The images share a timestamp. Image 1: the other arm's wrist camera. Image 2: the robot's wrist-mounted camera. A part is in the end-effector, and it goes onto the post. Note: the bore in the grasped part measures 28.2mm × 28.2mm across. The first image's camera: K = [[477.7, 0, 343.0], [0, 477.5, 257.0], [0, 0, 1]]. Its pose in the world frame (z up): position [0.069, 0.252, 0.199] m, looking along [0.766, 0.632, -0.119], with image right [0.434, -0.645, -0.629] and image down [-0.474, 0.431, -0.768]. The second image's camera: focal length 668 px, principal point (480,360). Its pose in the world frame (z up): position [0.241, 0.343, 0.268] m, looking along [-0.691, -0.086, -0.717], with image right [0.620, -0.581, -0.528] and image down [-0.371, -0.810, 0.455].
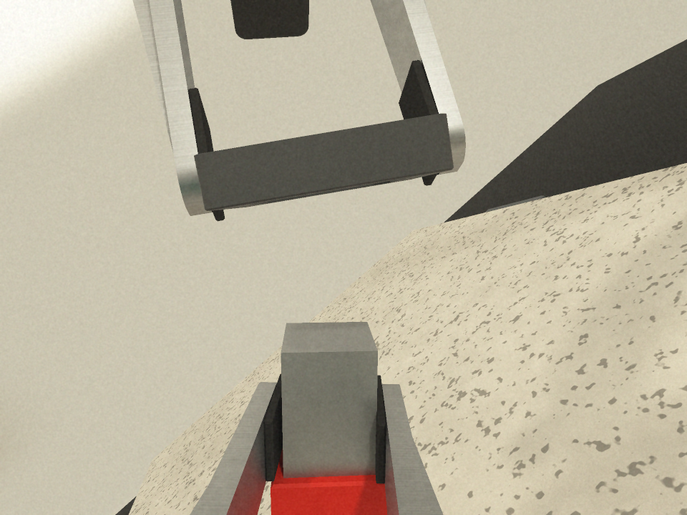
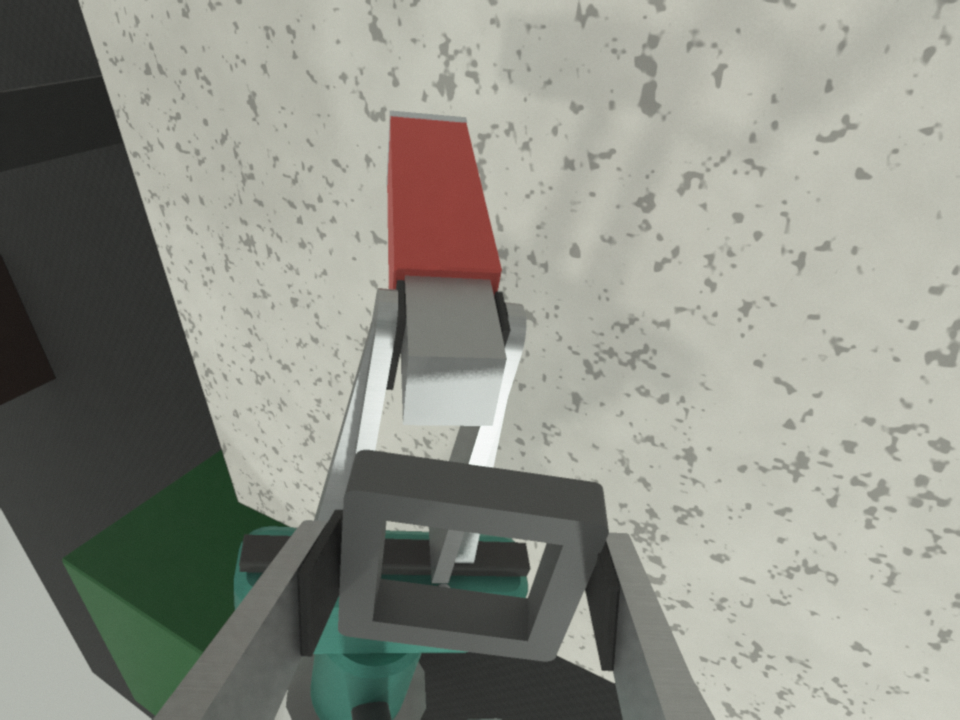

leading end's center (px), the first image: (329,192)
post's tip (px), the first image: (328,335)
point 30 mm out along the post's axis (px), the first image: (327,199)
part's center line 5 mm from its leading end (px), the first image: (325,166)
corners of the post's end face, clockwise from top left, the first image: (286,323), (367,321), (377,350), (280,352)
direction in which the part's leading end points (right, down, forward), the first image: [0.17, 0.98, 0.12]
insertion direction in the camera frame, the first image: [0.00, 0.99, 0.17]
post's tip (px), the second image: (453,393)
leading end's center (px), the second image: (464,542)
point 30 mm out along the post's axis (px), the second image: (467,513)
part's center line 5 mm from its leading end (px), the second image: (462,566)
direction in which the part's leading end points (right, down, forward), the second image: [0.05, -0.60, 0.80]
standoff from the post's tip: 0.0318 m
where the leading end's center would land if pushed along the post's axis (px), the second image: (450,413)
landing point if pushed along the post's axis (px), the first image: (329,345)

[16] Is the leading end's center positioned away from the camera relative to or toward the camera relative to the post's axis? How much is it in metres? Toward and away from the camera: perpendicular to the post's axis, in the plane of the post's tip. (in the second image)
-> away, 0.0060 m

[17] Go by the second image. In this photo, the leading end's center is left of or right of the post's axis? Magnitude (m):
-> left, 0.0010 m

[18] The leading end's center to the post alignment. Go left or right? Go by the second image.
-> right

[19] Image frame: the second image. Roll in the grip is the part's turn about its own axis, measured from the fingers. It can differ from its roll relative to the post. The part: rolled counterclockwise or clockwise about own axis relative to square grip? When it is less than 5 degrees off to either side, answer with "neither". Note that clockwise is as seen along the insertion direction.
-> clockwise

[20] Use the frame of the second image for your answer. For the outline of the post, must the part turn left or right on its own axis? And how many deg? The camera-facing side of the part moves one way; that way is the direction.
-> left, 1.3 degrees

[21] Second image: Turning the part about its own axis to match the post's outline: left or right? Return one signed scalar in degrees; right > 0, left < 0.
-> -1.3

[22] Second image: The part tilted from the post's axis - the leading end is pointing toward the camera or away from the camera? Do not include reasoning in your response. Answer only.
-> away

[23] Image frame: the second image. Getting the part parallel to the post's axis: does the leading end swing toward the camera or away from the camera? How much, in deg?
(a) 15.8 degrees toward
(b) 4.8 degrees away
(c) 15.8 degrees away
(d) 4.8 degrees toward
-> d

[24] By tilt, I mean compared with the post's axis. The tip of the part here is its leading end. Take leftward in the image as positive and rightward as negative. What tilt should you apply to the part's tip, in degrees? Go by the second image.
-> 8.8°

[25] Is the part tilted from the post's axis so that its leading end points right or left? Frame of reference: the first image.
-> right

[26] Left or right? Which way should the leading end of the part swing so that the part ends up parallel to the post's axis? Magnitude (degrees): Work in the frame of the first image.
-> left, 9.6 degrees

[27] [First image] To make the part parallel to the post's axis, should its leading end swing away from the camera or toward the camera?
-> away

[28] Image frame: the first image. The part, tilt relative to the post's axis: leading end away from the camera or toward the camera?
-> toward
